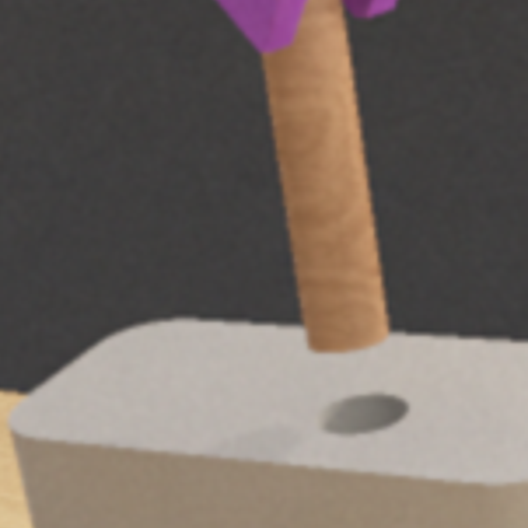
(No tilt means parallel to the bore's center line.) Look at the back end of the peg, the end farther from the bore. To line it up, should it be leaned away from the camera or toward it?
Toward it
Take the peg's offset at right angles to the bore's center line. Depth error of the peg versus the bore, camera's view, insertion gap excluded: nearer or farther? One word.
farther
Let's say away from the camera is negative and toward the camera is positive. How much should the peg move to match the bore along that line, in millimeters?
+3.6 mm
